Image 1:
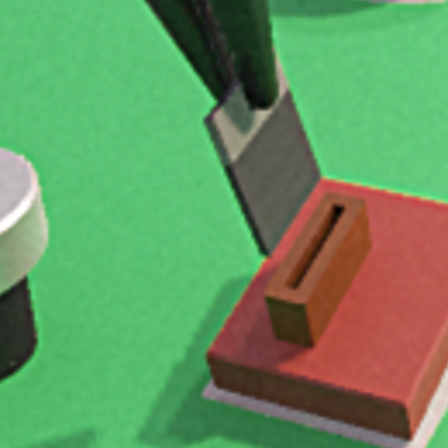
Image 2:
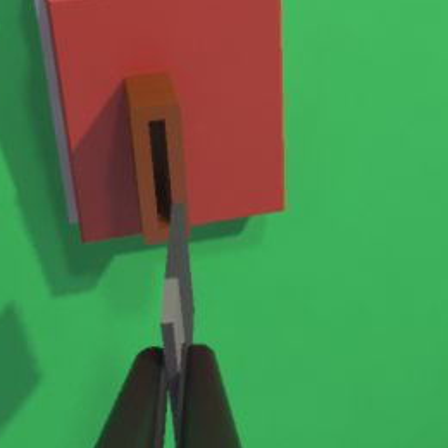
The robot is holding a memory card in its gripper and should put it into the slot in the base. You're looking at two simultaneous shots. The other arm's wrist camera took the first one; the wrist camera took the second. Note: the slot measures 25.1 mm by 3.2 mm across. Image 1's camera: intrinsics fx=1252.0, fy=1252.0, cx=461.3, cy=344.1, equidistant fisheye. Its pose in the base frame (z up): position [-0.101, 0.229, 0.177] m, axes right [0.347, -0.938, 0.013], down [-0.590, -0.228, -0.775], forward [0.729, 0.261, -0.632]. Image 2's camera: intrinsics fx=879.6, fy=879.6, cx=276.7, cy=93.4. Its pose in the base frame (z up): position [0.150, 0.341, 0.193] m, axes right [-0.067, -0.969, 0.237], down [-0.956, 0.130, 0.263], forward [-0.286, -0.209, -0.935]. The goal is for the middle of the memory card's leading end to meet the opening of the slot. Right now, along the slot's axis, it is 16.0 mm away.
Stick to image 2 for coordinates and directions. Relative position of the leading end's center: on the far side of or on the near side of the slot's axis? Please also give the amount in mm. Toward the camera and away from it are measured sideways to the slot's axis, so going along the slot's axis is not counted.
8.1 mm to the far side
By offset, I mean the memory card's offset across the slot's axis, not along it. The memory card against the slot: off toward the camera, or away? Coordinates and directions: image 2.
away
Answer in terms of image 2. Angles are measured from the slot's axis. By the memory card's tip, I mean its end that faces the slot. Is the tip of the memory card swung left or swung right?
It's swung right.
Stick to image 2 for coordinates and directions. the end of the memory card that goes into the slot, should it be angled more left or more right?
left
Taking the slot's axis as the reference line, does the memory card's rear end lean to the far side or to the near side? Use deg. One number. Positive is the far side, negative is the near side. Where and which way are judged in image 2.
-3
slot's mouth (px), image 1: (315, 245)
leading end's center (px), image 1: (293, 216)
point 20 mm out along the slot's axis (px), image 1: (301, 172)
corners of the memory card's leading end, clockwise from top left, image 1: (314, 177), (323, 177), (270, 258), (261, 257)
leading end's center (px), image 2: (183, 257)
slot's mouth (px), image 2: (161, 176)
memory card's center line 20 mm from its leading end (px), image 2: (178, 330)
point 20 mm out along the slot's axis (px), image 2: (176, 235)
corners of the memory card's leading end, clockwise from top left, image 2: (172, 202), (183, 201), (194, 308), (183, 309)
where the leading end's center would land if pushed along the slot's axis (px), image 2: (171, 209)
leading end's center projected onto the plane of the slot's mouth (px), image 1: (305, 273)
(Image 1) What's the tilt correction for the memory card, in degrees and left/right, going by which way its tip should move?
8° left
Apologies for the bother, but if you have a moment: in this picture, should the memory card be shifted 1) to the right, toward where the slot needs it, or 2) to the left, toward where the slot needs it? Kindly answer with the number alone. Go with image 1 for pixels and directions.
1
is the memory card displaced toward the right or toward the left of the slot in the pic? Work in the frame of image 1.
toward the left
